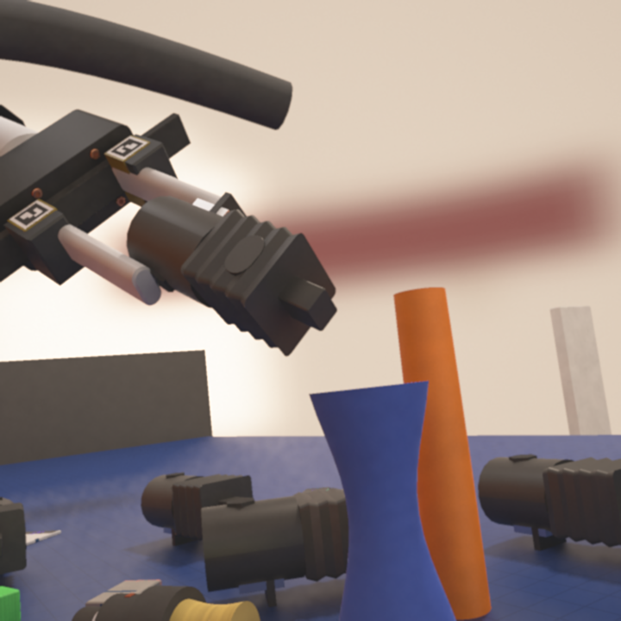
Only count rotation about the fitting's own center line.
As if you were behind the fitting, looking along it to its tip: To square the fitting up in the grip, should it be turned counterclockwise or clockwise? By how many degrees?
Counterclockwise, 12°

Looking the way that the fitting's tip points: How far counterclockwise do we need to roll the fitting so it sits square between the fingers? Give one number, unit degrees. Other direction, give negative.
12

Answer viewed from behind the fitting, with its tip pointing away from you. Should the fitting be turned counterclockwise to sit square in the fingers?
Yes
